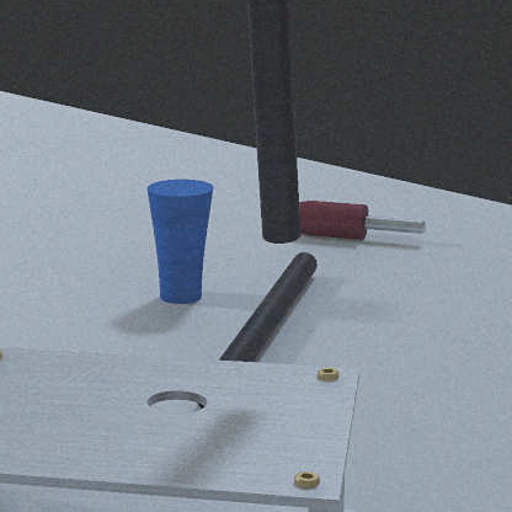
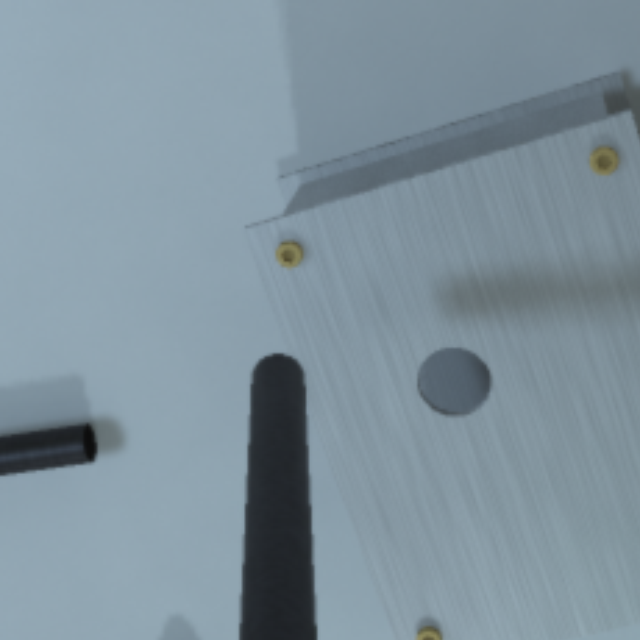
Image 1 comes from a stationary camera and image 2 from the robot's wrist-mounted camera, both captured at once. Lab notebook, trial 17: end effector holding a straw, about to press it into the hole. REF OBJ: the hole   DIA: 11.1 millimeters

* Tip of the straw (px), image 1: [281, 235]
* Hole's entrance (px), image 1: [177, 402]
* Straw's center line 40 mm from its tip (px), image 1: [269, 30]
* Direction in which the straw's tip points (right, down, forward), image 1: [0.14, 0.89, 0.44]
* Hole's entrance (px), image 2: [454, 382]
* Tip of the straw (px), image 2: [278, 378]
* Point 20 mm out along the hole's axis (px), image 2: [446, 437]
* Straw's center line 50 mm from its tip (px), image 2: [278, 566]
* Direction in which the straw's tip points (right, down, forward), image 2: [0.00, -0.27, 0.96]
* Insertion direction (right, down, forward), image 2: [0.16, -0.27, 0.95]
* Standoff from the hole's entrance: 2.8 cm
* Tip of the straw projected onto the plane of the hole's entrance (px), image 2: [308, 309]
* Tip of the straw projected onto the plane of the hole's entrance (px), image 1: [279, 373]
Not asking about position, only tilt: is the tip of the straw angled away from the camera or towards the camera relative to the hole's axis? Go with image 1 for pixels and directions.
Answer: Away
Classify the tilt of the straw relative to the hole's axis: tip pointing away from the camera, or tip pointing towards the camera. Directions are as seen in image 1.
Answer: Away
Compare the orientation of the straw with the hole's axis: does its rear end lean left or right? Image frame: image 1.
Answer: Left
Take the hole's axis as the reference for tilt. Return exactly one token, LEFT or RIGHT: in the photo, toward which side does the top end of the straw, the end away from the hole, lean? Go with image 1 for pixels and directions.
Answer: LEFT
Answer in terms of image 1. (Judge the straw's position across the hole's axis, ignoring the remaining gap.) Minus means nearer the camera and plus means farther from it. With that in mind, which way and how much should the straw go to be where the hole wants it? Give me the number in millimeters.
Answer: -15 mm
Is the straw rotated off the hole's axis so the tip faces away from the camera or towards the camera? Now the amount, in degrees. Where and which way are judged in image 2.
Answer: Away, 2.5°
